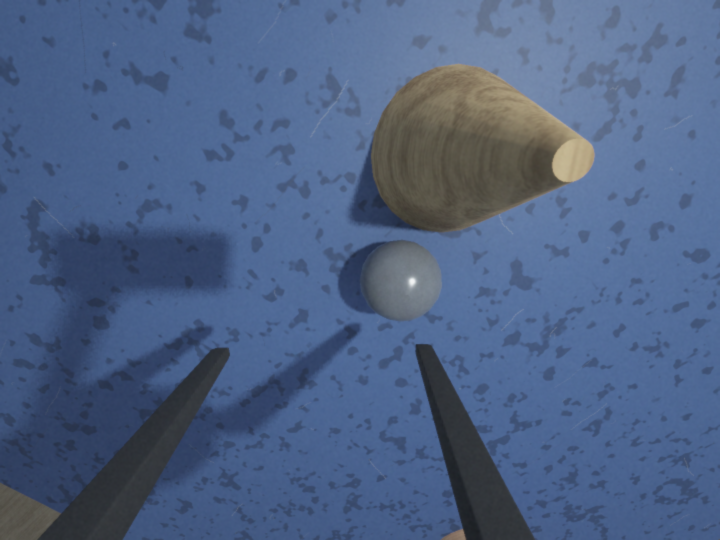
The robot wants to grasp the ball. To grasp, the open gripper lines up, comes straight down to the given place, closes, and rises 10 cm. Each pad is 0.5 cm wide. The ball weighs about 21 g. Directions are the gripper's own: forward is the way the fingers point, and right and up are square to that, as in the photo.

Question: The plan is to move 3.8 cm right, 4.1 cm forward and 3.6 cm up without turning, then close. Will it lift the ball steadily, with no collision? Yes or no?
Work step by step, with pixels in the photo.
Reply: Open fingertips: (326, 238) and (480, 235)
Their height above the table: 1.5 cm
Way in: clear.
The fingers overlap it by 1.3 cm from their tips.
They only catch its edge, so the first finger pushes it aside.
Answer: No
